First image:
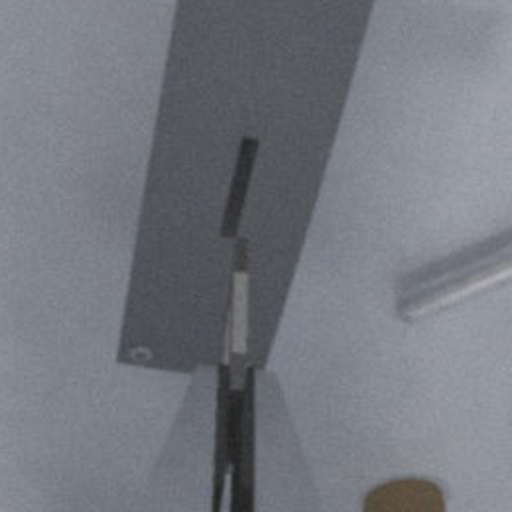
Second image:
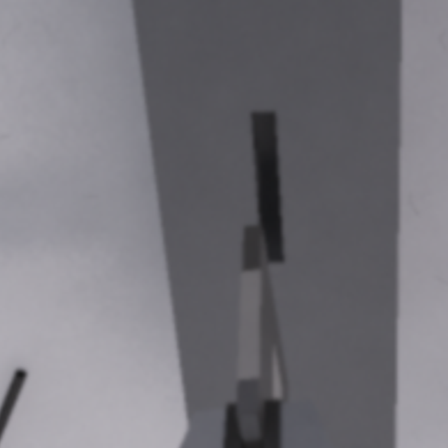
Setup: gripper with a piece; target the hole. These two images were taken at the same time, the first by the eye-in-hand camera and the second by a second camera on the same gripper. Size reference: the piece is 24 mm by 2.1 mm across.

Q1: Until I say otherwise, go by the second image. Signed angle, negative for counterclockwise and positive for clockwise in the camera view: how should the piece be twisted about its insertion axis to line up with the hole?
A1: 5°

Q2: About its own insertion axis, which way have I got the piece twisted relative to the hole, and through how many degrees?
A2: Counterclockwise, through 5 degrees.

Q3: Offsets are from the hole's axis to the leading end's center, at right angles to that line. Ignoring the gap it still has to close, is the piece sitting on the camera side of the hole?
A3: Yes
